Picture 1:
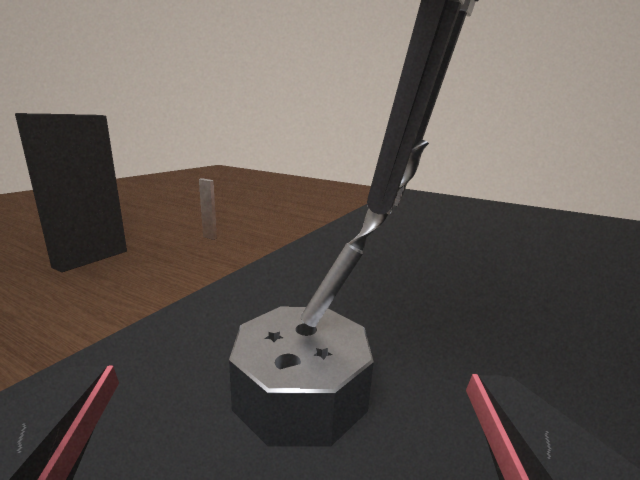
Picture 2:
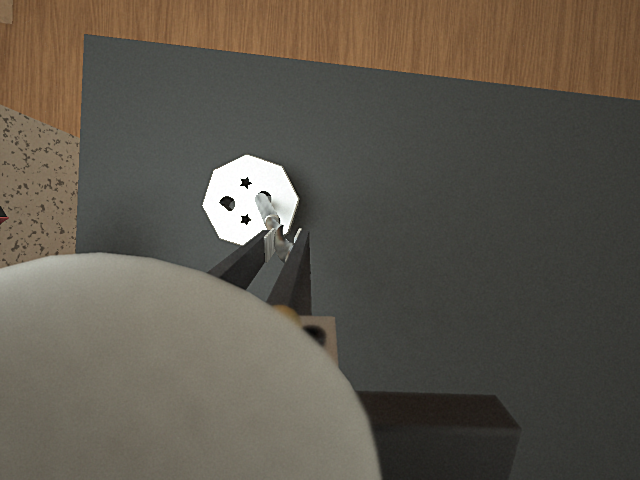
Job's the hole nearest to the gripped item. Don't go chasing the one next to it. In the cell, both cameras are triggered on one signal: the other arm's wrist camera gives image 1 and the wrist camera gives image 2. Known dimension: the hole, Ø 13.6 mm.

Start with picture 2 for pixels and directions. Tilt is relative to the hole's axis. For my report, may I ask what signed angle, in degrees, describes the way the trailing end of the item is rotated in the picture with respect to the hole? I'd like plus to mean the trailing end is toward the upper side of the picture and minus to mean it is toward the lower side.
-23°

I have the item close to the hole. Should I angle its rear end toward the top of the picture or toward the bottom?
Top

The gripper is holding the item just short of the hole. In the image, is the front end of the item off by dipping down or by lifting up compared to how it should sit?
up

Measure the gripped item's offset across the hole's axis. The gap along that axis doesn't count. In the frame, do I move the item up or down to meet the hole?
up

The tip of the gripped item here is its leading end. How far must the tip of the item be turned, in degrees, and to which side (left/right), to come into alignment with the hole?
16 degrees, right

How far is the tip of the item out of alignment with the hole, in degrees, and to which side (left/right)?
16 degrees, left

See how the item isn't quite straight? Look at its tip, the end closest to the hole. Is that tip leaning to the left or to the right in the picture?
Left

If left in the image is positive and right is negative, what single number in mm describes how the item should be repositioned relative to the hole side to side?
-1.6 mm

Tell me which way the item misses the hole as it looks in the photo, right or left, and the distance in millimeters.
Left, 1.6 millimeters
